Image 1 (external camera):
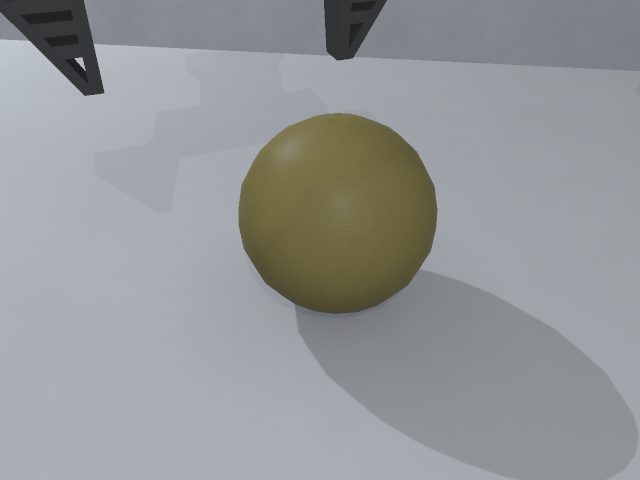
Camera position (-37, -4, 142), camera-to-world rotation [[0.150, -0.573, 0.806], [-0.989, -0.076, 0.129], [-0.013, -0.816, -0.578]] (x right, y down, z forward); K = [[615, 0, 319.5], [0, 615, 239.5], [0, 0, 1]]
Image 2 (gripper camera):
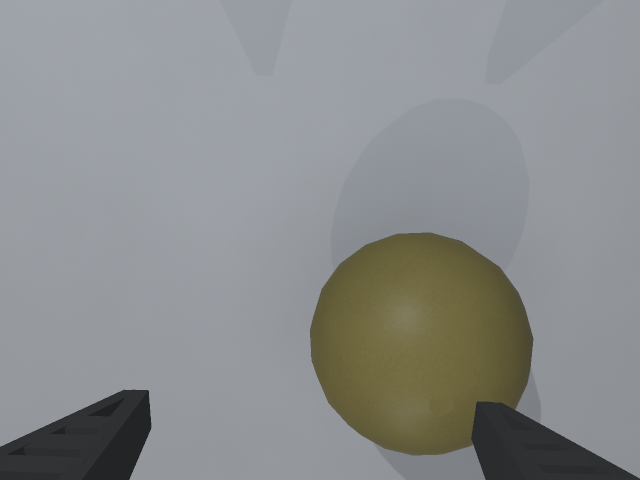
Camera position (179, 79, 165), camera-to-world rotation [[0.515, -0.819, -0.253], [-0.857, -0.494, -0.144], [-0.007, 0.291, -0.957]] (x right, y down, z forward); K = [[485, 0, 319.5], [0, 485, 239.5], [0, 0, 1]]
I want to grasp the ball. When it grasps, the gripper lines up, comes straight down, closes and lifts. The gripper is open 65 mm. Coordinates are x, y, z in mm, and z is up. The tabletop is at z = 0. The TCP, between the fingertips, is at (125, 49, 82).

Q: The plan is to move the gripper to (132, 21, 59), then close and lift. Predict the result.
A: It slips out of the fingers as they lift.

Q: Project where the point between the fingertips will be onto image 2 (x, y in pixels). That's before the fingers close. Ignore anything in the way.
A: (423, 385)

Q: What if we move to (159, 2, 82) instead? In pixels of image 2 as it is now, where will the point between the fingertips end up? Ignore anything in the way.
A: (604, 393)

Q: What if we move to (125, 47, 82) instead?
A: (319, 418)
